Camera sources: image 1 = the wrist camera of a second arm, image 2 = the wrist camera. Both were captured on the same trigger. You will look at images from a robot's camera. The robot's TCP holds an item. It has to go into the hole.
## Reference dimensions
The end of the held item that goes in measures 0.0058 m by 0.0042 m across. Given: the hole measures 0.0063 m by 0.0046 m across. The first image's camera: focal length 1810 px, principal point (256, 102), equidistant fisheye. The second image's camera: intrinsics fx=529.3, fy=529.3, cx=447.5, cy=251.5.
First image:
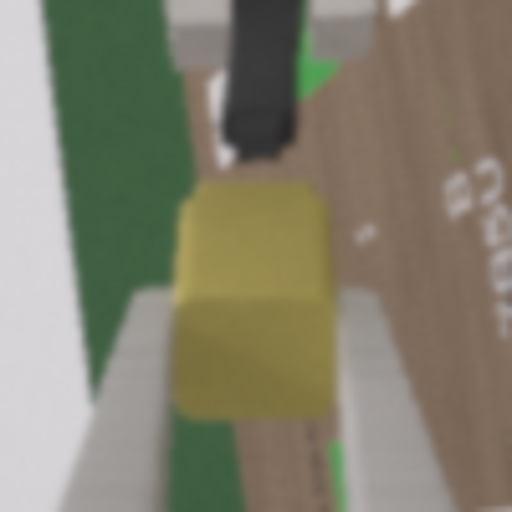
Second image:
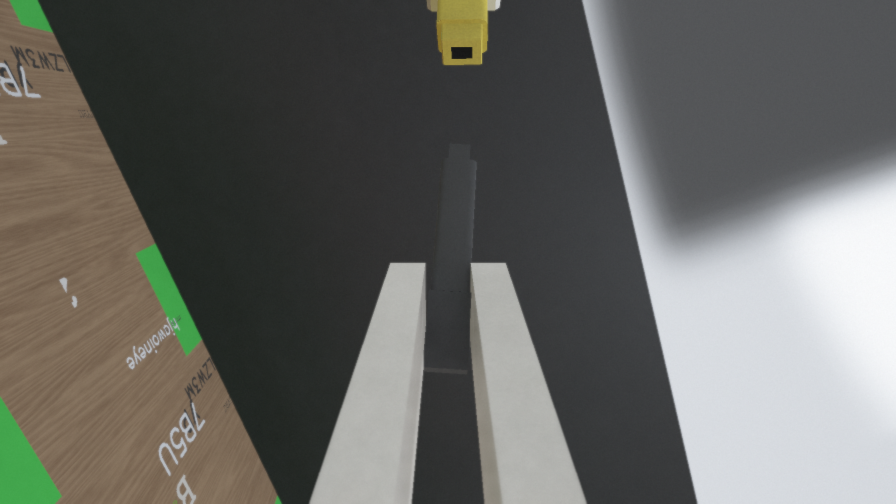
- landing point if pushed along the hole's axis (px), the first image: (256, 268)
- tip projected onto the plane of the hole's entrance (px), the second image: (462, 66)
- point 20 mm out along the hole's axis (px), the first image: (255, 142)
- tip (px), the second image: (459, 148)
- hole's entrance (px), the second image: (461, 53)
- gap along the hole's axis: 30.0 mm
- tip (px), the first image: (256, 147)
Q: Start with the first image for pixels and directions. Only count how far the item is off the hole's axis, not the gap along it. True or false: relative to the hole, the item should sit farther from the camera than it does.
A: False
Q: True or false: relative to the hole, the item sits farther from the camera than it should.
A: True
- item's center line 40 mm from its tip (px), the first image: (266, 27)
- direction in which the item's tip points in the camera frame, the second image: [0.07, -0.91, 0.40]
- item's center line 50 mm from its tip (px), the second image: (448, 319)
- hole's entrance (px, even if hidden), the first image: (255, 223)
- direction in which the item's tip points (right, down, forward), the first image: [-0.03, 0.40, -0.92]
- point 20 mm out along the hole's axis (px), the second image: (460, 107)
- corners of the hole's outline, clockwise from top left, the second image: (451, 47), (472, 46), (472, 58), (451, 58)
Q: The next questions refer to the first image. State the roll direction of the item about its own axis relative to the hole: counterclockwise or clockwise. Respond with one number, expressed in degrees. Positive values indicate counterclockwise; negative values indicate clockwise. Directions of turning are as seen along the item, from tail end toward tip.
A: -3
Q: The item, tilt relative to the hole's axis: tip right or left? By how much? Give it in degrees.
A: left, 2°
